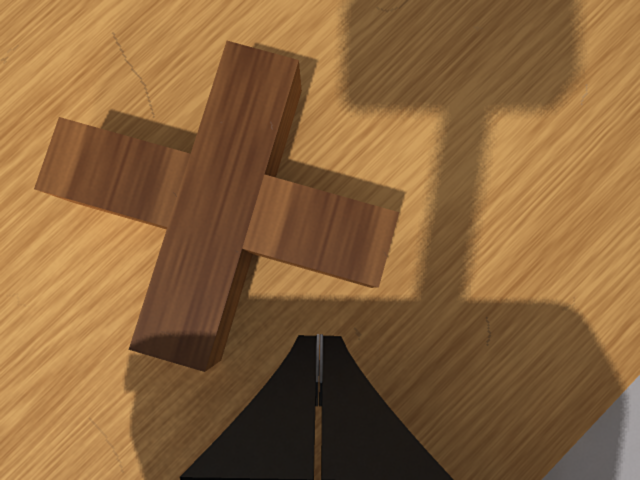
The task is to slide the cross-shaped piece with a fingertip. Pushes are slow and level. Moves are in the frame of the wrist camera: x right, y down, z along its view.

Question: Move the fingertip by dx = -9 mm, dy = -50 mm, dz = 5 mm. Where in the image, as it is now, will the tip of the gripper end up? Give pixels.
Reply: [287, 163]

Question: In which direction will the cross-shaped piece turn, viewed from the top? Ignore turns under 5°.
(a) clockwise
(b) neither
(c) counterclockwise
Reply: c
